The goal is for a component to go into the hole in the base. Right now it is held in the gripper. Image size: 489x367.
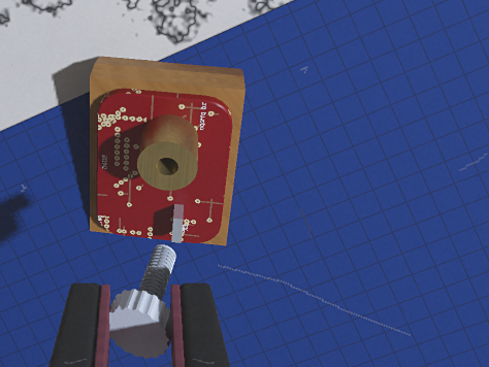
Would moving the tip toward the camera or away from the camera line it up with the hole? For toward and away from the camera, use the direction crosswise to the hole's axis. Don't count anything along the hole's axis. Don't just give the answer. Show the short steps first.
Tip at [164, 253], hole at [167, 166]
Gap along the axis ≈ 27.7 mm
Pushed straight in, it lands at [171, 176]
Its miss has a component of 9.5 px away from the camera
Scale that way ≈ 2.74 px/mm
Offset = 9.5 / 2.74 = 3.5 mm
Answer: toward
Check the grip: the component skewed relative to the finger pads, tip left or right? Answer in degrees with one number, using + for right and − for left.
17
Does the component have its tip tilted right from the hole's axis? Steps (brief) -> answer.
Tip at [164, 253]
20 mm back along its center line: [139, 324]
If it were straight, that would be at [158, 328]
The difference has a component of 18.8 px left
At about 4.64 px/mm, that's 18.8 / 4.64 = 4.1 mm
Its tail end leans asin(4.1 / 20) = 12° that way, so its tip points right
Answer: yes
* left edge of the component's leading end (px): [153, 249]
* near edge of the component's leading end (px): [165, 244]
